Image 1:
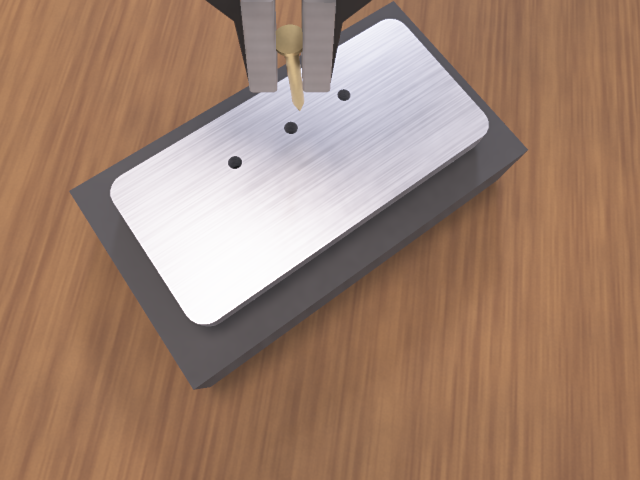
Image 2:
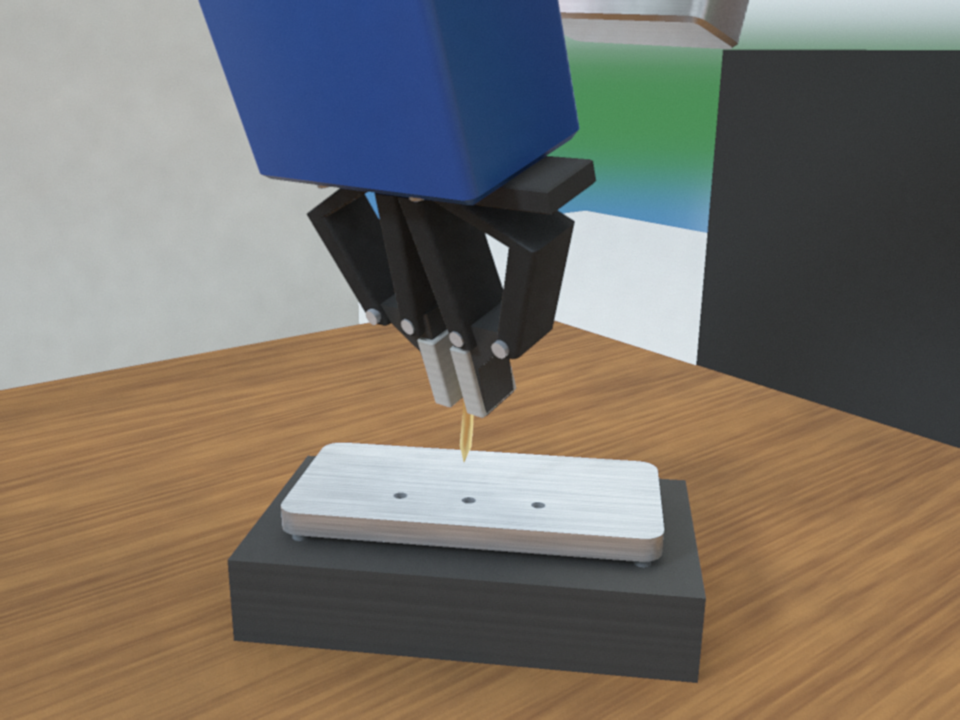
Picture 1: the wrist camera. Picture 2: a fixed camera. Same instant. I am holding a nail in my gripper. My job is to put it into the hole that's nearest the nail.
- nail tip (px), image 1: [299, 110]
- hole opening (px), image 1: [290, 127]
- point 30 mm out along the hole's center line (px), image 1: [288, 68]
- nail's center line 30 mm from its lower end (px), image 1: [290, 44]
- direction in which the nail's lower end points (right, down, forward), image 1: [0.03, 0.24, 0.97]
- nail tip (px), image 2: [464, 461]
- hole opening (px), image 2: [468, 500]
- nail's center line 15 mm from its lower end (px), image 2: [468, 416]
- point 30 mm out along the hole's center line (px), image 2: [469, 407]
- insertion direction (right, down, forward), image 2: [-0.01, 0.95, 0.31]
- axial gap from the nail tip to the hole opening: 12 mm
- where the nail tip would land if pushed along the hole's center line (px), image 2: [463, 496]
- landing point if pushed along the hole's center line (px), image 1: [299, 130]
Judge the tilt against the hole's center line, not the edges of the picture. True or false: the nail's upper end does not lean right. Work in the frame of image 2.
false
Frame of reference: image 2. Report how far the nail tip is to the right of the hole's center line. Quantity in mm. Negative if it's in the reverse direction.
-1
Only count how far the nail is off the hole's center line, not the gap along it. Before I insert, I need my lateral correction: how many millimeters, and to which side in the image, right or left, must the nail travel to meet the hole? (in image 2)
1 mm, right
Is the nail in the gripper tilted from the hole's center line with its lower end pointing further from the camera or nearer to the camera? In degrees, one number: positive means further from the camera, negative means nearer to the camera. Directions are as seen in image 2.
1.7
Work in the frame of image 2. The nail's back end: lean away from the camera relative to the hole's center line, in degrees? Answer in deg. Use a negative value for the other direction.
-1.7
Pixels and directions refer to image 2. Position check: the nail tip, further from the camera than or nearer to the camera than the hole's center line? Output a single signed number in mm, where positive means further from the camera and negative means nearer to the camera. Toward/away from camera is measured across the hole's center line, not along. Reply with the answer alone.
3
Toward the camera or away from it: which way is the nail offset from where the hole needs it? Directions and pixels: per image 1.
Toward
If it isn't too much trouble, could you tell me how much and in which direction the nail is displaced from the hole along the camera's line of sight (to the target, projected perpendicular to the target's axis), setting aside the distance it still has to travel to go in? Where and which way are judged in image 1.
1 mm toward the camera
